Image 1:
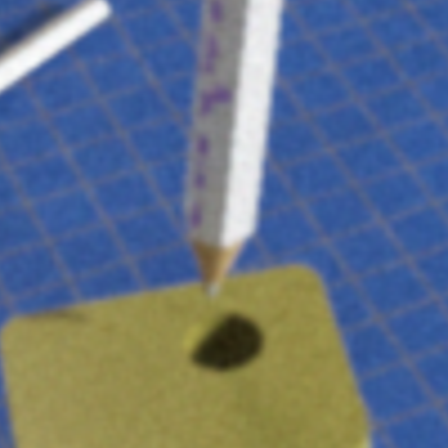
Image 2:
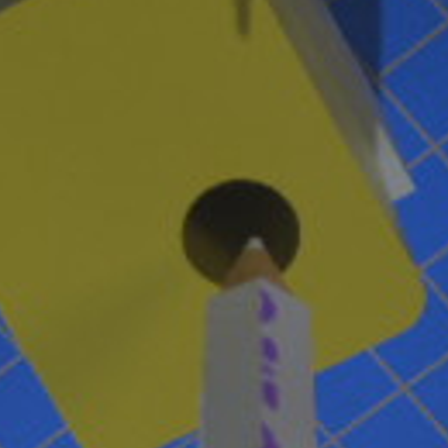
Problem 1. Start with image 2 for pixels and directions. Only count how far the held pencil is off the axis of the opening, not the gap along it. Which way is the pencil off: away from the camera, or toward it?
toward
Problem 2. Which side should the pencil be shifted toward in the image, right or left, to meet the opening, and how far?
Left, 1 mm
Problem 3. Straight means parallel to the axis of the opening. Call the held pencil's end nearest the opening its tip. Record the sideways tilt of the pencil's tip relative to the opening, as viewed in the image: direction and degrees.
Right, 4°
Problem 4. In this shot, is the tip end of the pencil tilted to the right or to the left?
It's tilted to the right.
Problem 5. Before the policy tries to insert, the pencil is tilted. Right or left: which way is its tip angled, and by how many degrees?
Right, 4 degrees
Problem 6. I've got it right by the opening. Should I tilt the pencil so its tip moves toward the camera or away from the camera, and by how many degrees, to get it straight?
Tip away from the camera, 7°
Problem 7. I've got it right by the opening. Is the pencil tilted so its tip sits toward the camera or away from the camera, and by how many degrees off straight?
Tip toward the camera, 7°
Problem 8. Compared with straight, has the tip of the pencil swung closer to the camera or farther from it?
closer
